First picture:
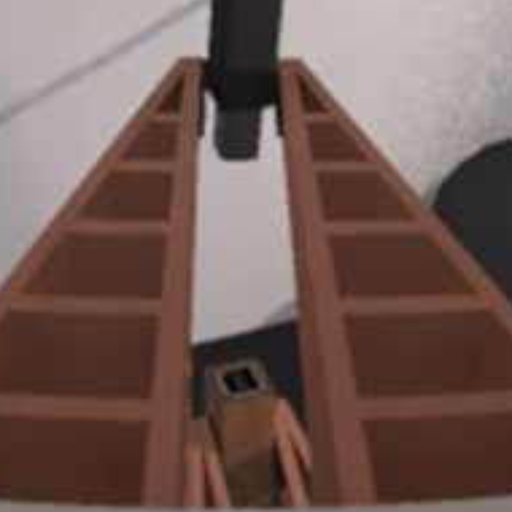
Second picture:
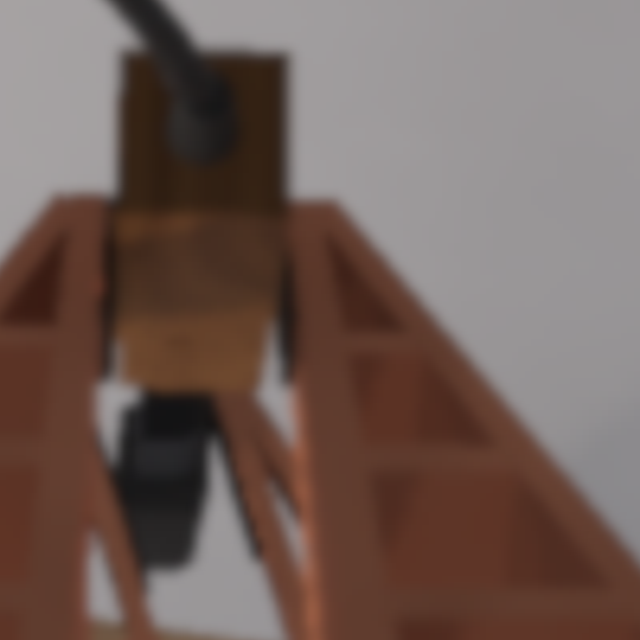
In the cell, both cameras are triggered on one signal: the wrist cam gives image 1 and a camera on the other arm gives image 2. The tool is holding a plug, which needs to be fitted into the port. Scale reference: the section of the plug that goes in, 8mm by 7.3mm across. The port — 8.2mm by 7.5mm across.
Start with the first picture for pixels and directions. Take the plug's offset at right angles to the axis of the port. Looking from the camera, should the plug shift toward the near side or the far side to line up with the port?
Near side

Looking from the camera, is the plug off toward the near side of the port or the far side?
Far side

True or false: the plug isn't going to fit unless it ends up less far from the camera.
True

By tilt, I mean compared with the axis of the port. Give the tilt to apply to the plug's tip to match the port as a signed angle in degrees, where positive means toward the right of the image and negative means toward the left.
+3°

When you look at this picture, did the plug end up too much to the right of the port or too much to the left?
left

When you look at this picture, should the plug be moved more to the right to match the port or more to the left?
right

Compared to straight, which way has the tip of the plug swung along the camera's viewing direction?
Away from the camera

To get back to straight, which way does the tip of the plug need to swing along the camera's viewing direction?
Toward the camera
